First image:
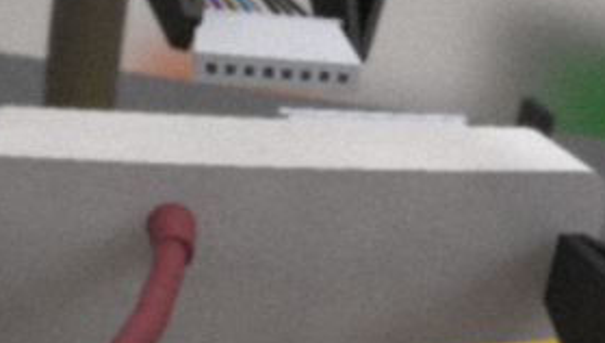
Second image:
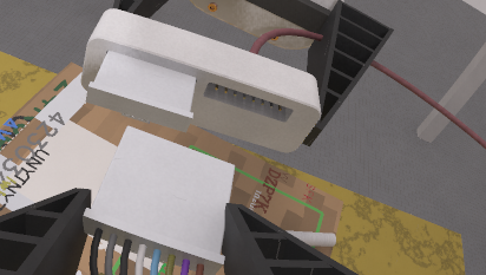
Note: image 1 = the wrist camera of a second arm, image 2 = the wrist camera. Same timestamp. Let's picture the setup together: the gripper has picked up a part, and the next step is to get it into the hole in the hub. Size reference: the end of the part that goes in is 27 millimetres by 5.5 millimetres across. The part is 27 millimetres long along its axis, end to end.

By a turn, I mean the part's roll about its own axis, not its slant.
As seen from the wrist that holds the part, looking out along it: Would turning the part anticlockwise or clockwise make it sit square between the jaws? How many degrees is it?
Anticlockwise, 11°

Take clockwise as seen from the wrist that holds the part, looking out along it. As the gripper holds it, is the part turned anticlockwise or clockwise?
Clockwise

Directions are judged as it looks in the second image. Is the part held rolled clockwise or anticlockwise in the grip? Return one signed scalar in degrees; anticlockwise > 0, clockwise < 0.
-11
